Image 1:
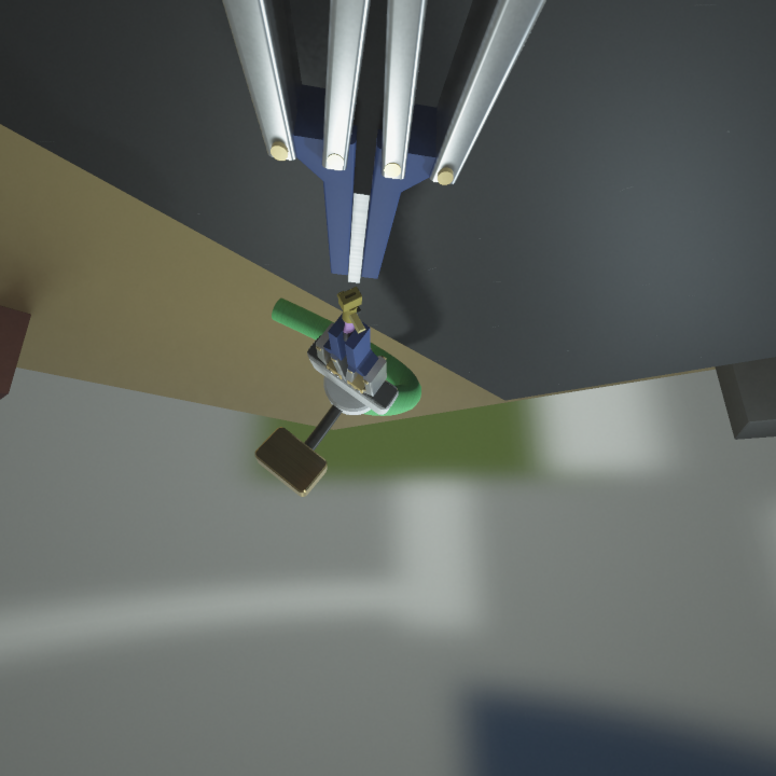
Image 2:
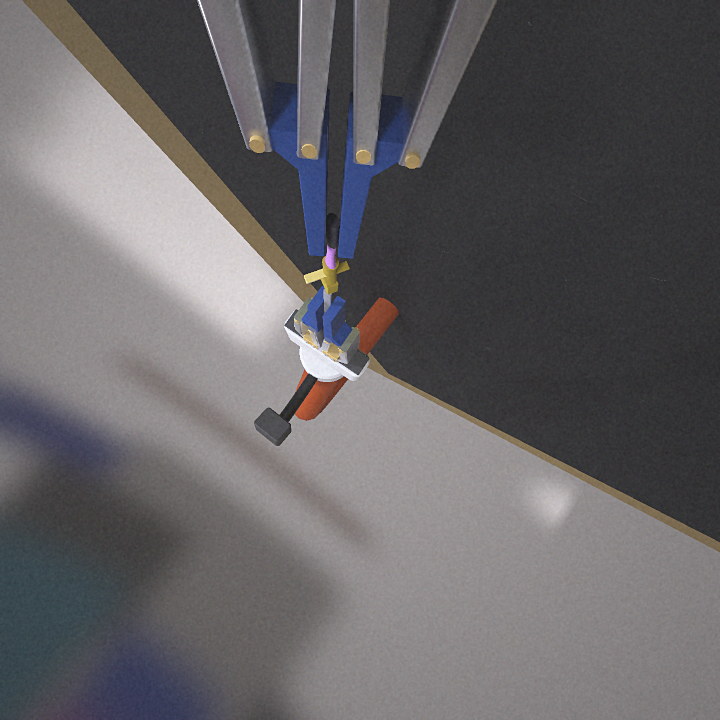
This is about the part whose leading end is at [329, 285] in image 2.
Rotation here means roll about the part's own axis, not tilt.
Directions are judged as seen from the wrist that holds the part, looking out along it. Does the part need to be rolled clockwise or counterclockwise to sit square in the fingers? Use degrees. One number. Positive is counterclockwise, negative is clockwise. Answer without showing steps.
-25.7
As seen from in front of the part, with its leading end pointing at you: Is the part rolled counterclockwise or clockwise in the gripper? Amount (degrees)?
25.7° clockwise
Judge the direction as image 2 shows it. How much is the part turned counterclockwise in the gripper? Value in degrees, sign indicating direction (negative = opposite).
25.7
